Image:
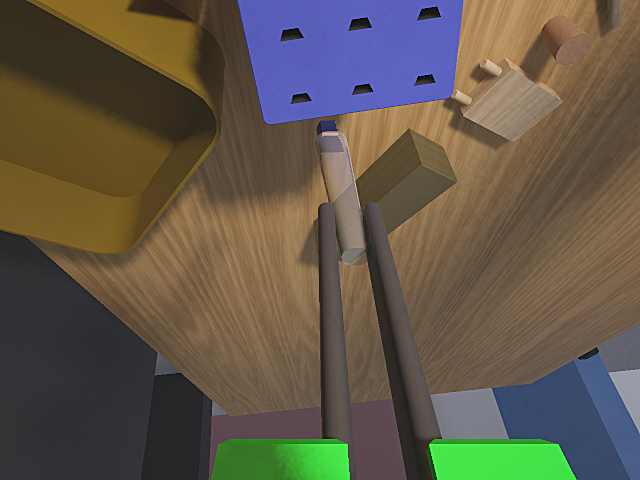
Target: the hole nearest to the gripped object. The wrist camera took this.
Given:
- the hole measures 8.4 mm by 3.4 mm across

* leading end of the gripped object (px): (327, 123)
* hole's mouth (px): (300, 98)
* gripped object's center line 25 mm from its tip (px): (335, 161)
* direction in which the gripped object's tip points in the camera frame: [-0.06, -0.63, 0.77]
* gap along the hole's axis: 25.5 mm
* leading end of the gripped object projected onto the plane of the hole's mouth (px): (320, 95)
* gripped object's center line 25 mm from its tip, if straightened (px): (335, 162)
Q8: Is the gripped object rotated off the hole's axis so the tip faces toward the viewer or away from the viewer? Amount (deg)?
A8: 1° away
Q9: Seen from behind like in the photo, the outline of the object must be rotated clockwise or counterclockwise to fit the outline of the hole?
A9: counterclockwise
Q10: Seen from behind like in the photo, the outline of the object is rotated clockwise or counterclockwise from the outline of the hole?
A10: clockwise
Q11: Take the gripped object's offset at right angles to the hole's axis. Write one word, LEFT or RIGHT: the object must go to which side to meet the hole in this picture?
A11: LEFT
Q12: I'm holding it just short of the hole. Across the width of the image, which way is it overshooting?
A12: To the right.
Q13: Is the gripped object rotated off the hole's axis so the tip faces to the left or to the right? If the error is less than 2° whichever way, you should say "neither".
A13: neither
